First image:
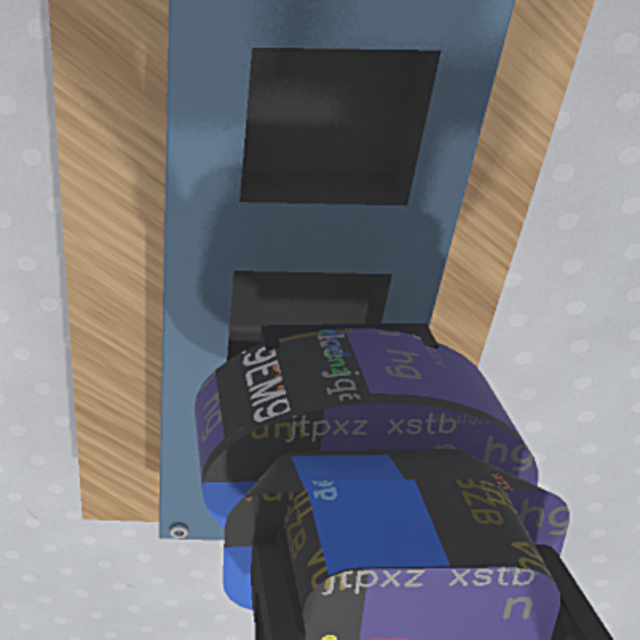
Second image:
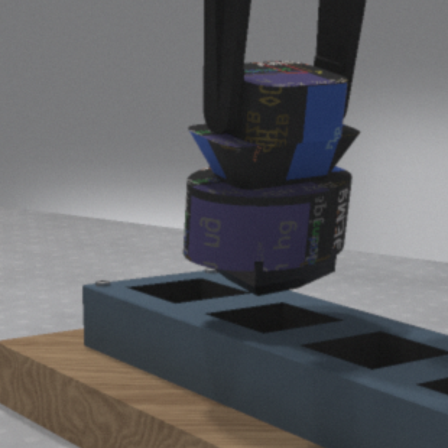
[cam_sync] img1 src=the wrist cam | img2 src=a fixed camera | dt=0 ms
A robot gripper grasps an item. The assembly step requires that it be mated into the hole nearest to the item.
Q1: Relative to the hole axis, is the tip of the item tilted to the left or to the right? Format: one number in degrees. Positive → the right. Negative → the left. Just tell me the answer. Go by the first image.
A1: -5
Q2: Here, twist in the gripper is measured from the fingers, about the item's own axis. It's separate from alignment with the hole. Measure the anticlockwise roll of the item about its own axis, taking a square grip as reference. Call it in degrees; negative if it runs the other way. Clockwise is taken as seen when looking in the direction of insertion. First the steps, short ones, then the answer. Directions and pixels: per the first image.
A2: Across its tip, its midline runs from (290, 371) to (368, 369)
Square in the fingers, that would run from (290, 370) to (368, 370)
So it's rolled about 1° anticlockwise
=> 1
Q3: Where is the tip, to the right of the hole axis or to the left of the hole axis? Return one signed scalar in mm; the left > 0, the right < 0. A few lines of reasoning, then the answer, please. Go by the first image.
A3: Tip at (329, 370), hole at (304, 330)
Gap along the axis ≈ 11.2 mm
Pushed straight in, it lands at (322, 334)
Its miss has a component of 17.2 px to the right
Scale that way ≈ 4.63 px/mm
Offset = 17.2 / 4.63 = 3.7 mm
=> -3.7
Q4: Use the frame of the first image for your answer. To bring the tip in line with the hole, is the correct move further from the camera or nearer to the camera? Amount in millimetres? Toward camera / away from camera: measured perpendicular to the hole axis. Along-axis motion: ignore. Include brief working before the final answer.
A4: The first image: tip at (329, 370), hole at (304, 330)
The second image: tip at (262, 283), hole at (273, 316)
Let g be the gap along the axis, d the offset away from the first image's camera, and s the offset to the right in the first image
s ≈ 3.7 mm
In the first image it looks 8.9 mm out along the axis: 0.68 g + 0.73 d - 0.01 s = 8.9
In the second image it looks 10.5 mm out along the axis: 0.97 g + 0.14 d - 0.18 s = 10.5
Solving: g = 11.3 mm, d = 1.8 mm
=> nearer, 1.8 mm
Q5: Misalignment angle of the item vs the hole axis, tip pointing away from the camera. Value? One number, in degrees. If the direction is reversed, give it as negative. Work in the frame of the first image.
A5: 9
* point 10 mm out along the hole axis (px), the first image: (309, 362)
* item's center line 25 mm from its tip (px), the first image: (356, 450)
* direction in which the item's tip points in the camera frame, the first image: [0.00, -0.44, 0.90]
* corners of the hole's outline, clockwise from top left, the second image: (203, 313), (282, 302), (344, 320), (263, 333)
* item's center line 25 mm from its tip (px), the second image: (269, 208)
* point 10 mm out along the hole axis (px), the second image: (274, 286)
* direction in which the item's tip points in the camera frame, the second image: [-0.10, 0.88, 0.46]
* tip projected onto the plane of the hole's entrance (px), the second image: (262, 317)
